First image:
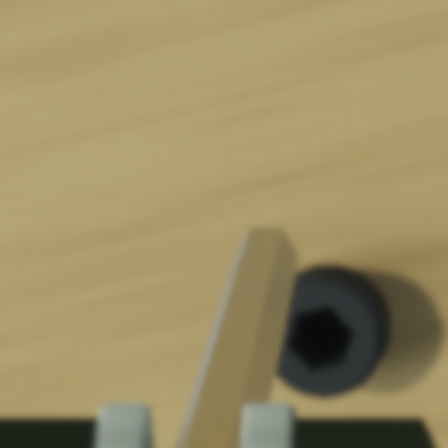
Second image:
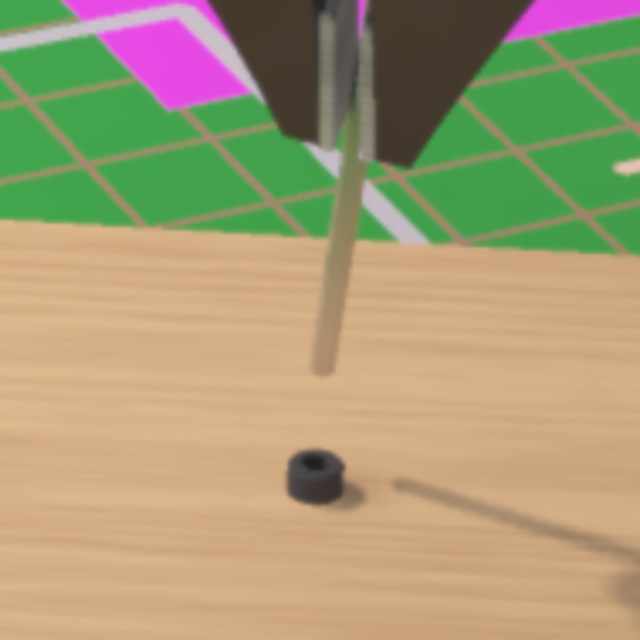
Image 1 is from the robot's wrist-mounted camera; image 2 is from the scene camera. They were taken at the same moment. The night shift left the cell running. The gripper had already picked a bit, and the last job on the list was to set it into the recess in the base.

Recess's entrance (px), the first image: (321, 338)
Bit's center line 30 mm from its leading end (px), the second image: (354, 159)
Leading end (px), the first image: (267, 254)
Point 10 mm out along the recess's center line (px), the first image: (295, 379)
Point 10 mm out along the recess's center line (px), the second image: (321, 389)
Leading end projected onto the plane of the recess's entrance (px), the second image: (317, 434)
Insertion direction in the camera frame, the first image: [0.09, -0.33, 0.94]
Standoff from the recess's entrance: 9 mm
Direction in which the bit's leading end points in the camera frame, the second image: [-0.17, 0.82, 0.55]
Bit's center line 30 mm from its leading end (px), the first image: (219, 439)
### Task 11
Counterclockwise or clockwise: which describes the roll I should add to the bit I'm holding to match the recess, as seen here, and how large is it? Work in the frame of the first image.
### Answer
Counterclockwise, 14.1°.
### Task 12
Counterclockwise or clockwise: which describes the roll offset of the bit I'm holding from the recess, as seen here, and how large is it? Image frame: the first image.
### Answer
Clockwise, 14.1°.
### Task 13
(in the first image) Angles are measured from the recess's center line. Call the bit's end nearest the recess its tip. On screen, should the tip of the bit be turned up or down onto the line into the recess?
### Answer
down
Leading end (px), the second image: (321, 370)
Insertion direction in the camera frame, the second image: [-0.09, 0.87, 0.49]
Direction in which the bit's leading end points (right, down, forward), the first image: [0.00, -0.39, 0.92]
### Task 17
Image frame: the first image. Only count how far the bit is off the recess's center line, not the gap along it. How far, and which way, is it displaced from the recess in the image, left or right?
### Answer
1 mm left
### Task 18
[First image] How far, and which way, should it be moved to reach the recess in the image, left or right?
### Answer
1 mm right
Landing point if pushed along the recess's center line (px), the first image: (291, 227)
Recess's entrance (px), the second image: (316, 462)
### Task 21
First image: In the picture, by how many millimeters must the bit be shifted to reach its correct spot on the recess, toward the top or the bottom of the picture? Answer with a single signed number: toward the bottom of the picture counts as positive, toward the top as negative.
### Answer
+6 mm
